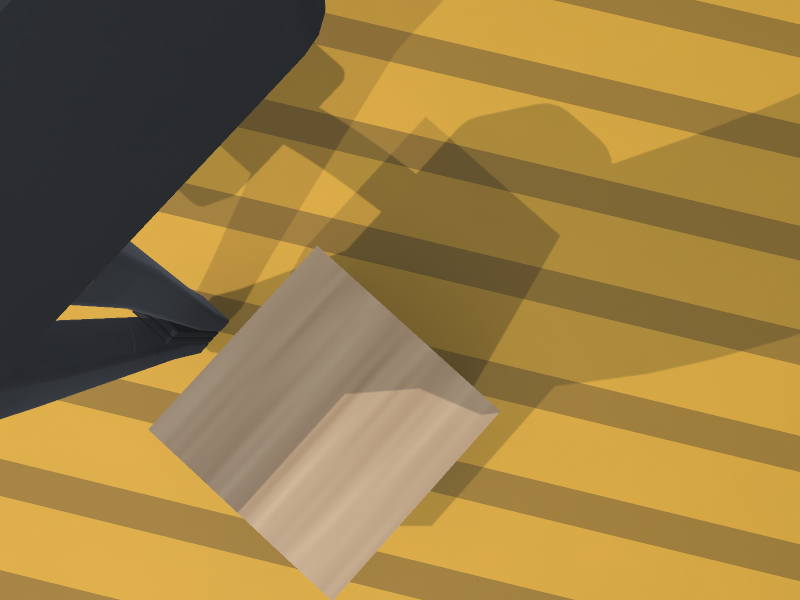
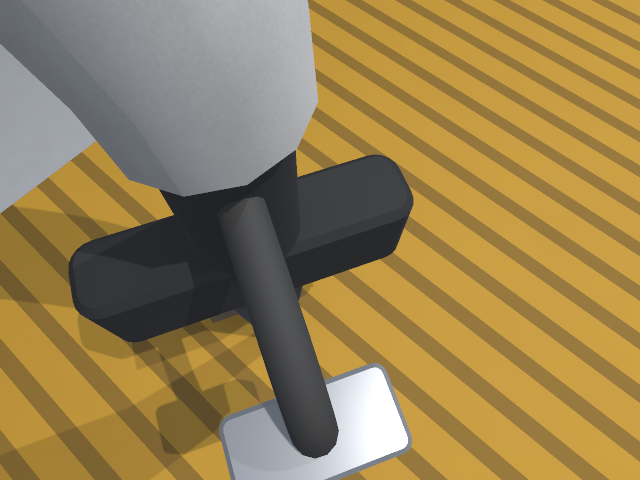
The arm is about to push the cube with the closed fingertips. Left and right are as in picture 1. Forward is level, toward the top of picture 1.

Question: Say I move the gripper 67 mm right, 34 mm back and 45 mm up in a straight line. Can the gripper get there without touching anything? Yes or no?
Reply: No
